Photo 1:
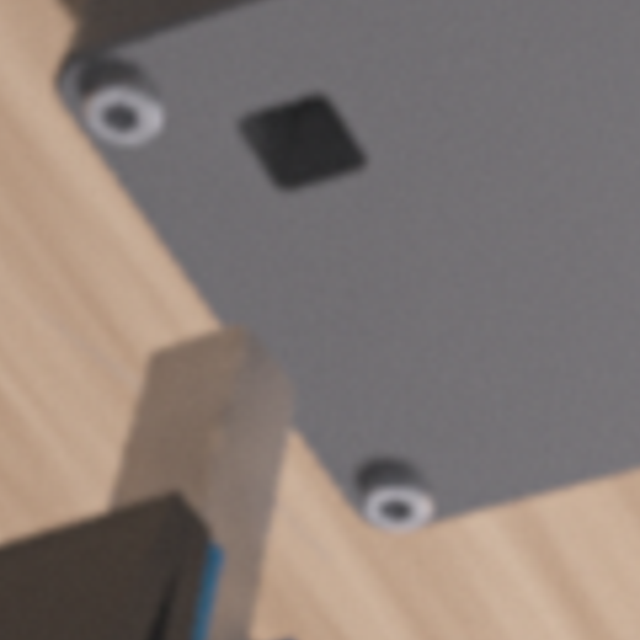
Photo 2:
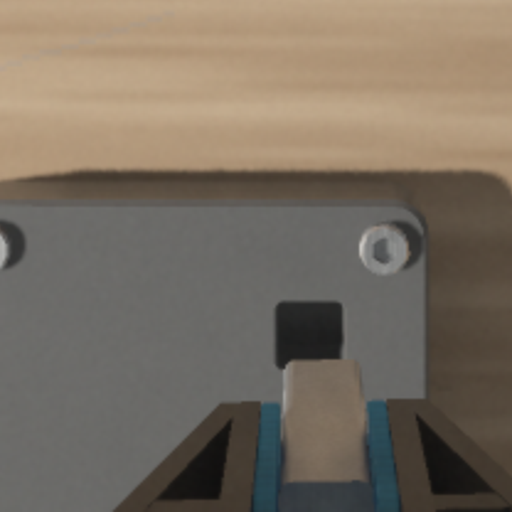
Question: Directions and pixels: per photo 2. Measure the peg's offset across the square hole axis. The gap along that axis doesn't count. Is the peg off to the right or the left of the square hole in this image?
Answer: The right

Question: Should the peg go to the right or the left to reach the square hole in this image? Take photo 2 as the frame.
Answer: The left

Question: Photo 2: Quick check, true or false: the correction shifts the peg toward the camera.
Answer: False

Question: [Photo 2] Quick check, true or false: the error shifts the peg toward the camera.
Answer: True
